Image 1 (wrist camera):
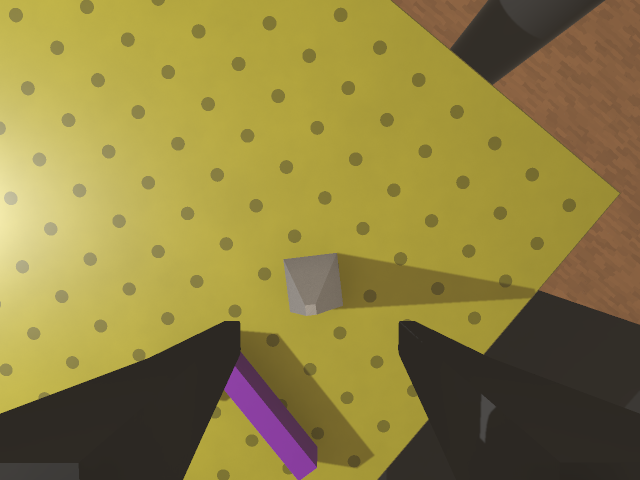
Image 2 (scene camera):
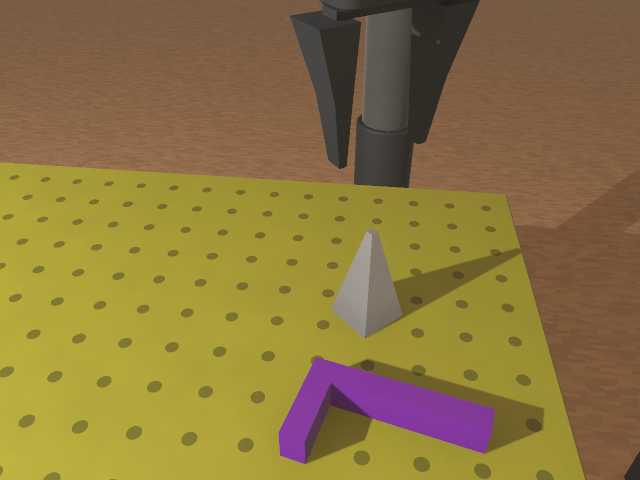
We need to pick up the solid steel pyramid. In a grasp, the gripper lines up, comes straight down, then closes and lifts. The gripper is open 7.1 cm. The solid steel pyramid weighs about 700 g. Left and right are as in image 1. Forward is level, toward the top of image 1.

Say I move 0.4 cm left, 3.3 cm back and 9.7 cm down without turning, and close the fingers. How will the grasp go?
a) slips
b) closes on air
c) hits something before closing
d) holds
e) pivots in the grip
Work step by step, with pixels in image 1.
Open fingertips: (265, 336) and (363, 336)
Their height above the table: 7.1 cm
Way in: clear.
Between the pads: nothing. They close 0.9 cm to the side of it.
Answer: b
